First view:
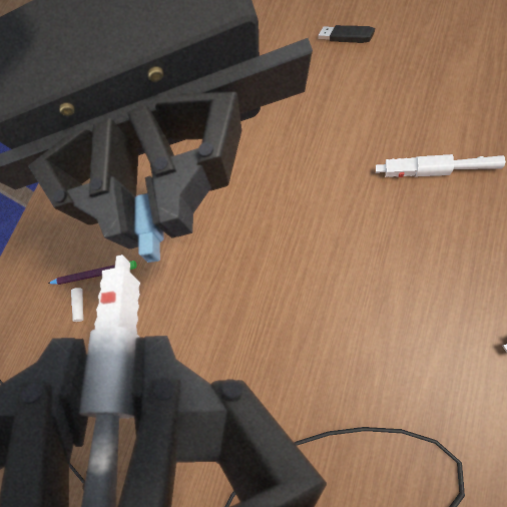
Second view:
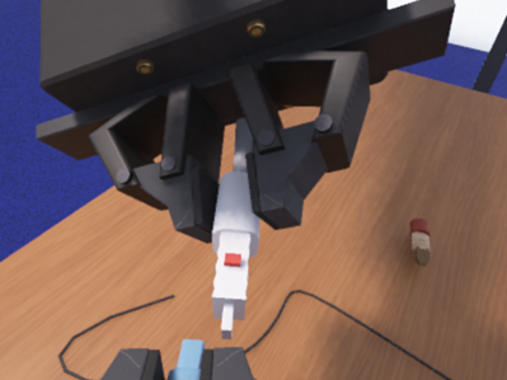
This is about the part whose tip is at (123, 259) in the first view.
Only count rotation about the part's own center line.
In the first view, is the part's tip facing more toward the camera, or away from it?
away
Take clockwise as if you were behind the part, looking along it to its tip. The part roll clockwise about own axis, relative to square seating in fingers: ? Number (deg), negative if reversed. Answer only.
-22
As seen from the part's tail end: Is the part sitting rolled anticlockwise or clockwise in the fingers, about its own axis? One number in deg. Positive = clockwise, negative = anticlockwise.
-22
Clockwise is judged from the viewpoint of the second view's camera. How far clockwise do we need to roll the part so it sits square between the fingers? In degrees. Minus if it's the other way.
-22
